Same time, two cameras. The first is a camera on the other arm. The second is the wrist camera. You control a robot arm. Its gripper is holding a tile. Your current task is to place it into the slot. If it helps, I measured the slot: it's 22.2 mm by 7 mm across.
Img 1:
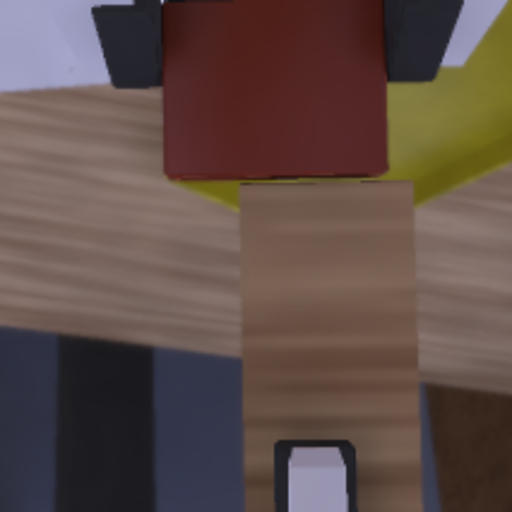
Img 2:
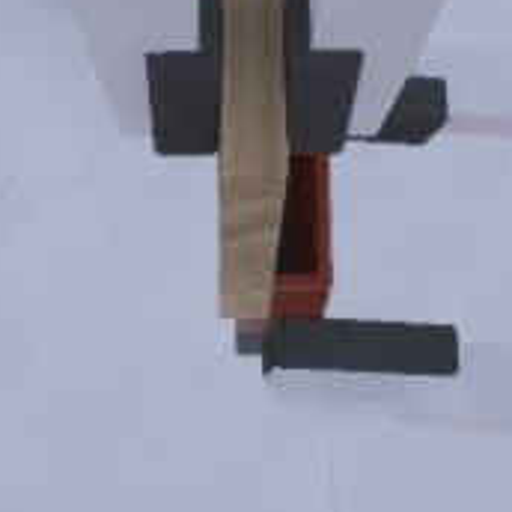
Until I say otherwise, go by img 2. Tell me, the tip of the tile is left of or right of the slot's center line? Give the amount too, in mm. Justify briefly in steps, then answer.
Tip at (242, 229), slot at (284, 180)
Gap along the axis ≈ 0.4 mm
Pushed straight in, it lands at (242, 230)
Its miss has a component of 36.8 px left
Scale that way ≈ 8.79 px/mm
Offset = 36.8 / 8.79 = 4.2 mm
Answer: Left, 4.2 mm
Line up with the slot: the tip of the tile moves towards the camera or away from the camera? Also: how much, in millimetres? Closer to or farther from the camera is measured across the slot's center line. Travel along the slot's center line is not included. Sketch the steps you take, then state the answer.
Img 2: tip at (242, 229), slot at (284, 180)
Img 1: tip at (324, 182), slot at (275, 177)
Let g be the gap along the axis, d the offset away from img 2's camera, and s the offset to the right in img 2
s ≈ -4.2 mm
In img 2 it looks -6.2 mm out along the axis: 0.33 g + 0.94 d + 0.03 s = -6.2
In img 1 it looks 0.7 mm out along the axis: 1.0 g - 0.01 d - 0.05 s = 0.7
Solving: g = 0.4 mm, d = -6.6 mm
Answer: Away, 6.6 mm
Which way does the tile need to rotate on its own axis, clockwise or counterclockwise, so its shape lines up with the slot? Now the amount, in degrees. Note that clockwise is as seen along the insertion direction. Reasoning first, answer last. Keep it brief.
Across its tip, its midline runs from (218, 229) to (267, 229)
Matched to the slot, that would run from (218, 229) to (267, 229)
So it's rolled about 0°
Answer: 0 degrees
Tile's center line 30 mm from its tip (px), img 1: (330, 432)
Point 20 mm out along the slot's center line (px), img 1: (278, 348)
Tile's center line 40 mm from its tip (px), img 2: (250, 96)
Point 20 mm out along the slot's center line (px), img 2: (292, 115)
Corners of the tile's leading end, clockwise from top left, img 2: (217, 144), (265, 143), (268, 318), (218, 318)
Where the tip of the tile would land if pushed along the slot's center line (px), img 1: (324, 179)
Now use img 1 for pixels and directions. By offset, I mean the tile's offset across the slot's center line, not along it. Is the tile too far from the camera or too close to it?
Too far from the camera, by 5.1 mm.
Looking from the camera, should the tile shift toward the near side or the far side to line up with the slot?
Near side
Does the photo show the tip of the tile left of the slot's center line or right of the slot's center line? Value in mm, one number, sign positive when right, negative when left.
5.9
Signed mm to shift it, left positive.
5.9 mm
